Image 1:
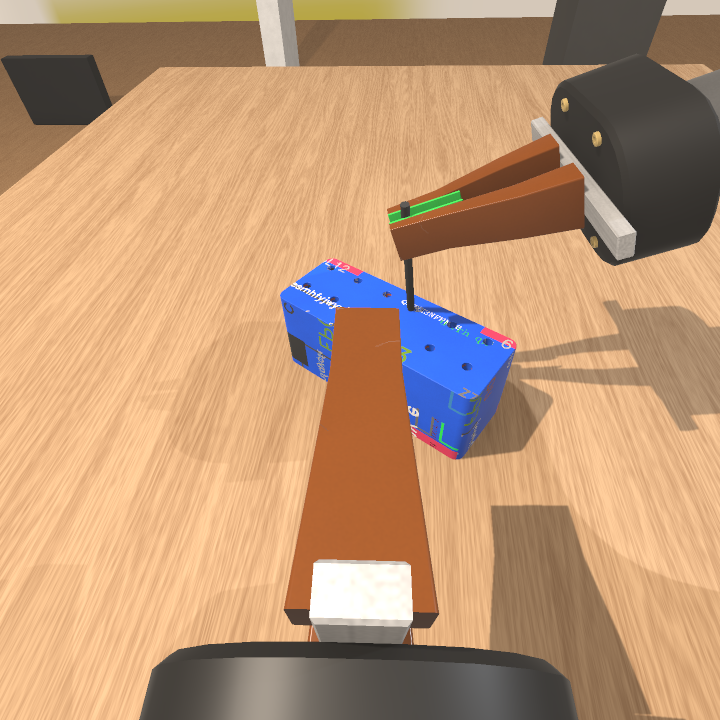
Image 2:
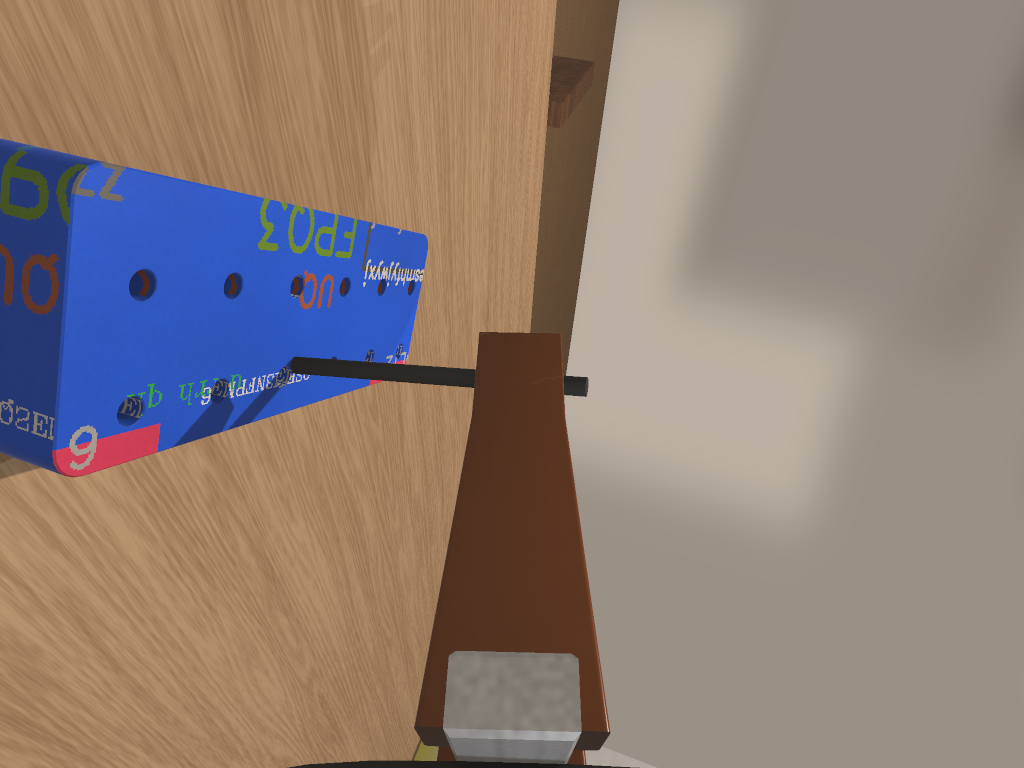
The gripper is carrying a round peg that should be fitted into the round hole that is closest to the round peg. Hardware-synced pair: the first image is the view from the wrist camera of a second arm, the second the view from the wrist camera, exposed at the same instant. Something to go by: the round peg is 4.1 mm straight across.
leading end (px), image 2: (295, 365)
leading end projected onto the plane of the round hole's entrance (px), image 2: (293, 364)
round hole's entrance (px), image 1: (418, 308)
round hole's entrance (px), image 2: (284, 377)
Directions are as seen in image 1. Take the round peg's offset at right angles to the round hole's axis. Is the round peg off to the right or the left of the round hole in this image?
The left
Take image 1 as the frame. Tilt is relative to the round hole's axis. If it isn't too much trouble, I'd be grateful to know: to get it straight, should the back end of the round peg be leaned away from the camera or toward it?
Away
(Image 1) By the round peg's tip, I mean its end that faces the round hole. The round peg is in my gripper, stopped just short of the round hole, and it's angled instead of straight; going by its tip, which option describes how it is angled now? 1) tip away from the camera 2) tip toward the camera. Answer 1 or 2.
1
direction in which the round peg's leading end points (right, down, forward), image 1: [0.13, 0.55, 0.83]
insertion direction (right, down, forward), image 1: [0.03, 0.68, 0.73]
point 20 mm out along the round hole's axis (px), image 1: (420, 279)
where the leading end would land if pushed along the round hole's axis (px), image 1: (410, 309)
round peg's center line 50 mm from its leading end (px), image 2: (499, 380)
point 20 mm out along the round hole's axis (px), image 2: (361, 399)
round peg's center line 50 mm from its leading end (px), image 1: (406, 238)
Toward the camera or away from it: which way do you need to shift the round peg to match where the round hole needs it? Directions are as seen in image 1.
Away
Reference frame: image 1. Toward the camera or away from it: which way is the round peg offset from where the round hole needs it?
Toward
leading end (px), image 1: (411, 308)
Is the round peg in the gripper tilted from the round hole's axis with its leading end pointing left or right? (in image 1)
right
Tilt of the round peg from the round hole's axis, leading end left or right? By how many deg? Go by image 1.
right, 5 deg
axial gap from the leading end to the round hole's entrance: 1 mm
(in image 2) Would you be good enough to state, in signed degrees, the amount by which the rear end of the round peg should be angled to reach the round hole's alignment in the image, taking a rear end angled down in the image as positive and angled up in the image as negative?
+10°
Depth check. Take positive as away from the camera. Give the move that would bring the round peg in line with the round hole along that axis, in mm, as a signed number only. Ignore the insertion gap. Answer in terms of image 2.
-2
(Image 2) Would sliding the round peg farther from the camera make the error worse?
Yes
